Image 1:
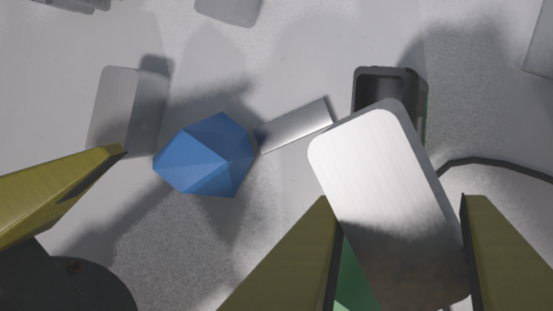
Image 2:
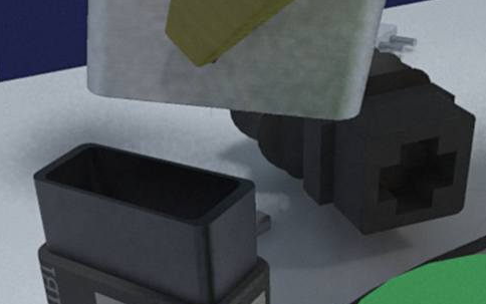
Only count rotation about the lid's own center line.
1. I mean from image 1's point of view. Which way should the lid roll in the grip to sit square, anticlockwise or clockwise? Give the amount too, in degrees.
25.5° clockwise
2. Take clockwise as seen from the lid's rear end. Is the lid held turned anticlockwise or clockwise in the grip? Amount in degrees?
25.5° anticlockwise
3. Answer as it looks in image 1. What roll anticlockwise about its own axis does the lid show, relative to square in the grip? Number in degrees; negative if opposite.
25.5
